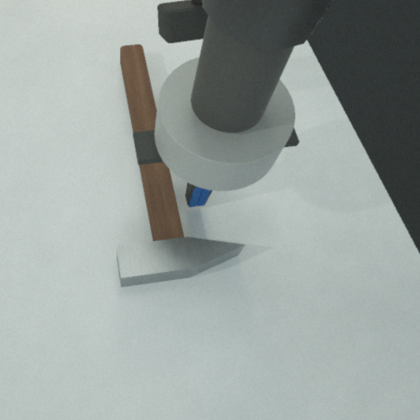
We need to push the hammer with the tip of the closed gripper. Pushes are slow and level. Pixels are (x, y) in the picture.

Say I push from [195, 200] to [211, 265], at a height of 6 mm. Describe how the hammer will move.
It slides, and turns clockwise by about 25° (seen from above).
